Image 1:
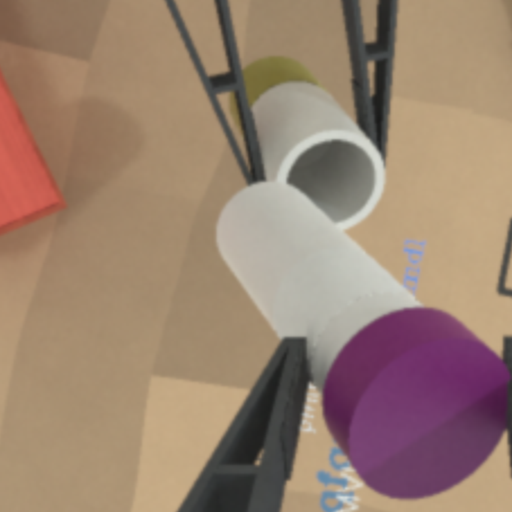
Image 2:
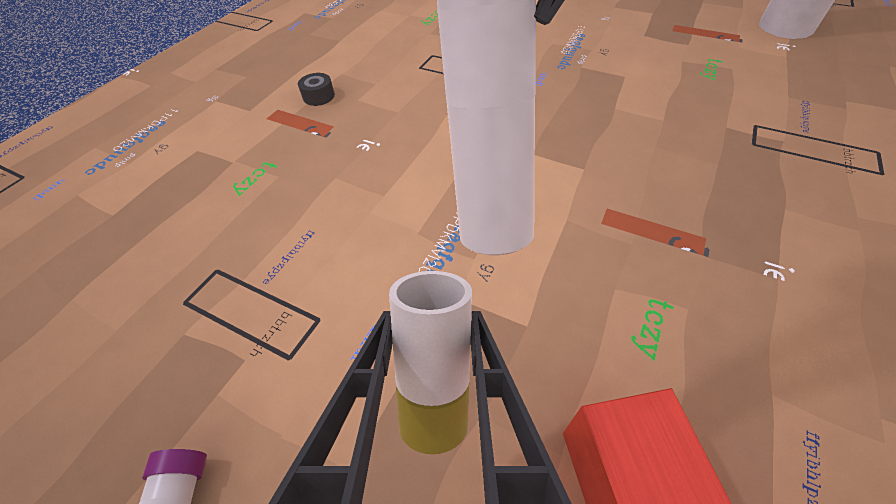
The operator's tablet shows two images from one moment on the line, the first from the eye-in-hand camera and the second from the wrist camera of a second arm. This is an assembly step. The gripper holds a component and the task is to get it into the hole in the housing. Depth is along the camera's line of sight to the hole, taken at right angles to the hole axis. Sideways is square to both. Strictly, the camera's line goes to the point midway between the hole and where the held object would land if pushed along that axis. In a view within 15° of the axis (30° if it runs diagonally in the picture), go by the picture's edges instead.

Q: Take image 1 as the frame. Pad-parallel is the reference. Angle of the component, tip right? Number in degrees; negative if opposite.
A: -27

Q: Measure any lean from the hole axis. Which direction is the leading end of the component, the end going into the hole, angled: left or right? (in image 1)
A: left

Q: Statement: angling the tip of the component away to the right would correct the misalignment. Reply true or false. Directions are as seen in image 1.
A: true

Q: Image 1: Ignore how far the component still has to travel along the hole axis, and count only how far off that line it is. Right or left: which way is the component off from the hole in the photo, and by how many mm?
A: Left, 16.7 mm

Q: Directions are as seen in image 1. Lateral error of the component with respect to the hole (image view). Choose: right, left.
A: Left

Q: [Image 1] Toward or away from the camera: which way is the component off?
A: Toward the camera

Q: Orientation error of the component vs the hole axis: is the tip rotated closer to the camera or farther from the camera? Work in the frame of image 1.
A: Farther

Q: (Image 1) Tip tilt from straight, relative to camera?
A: 3° away from the camera.
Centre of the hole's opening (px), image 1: [331, 182]
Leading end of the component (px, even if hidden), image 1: [265, 228]
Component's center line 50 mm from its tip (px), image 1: [361, 338]
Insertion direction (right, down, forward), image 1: [-0.36, -0.44, 0.82]
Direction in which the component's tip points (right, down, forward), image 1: [-0.44, -0.34, 0.83]
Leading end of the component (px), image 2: [496, 238]
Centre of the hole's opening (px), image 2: [430, 290]
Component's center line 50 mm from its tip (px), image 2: [487, 34]
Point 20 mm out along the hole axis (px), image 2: [429, 229]
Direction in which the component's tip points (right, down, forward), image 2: [0.10, 0.86, 0.51]
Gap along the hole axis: 0.0189 m
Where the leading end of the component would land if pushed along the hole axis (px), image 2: [493, 296]
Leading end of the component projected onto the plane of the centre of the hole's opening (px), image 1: [246, 189]
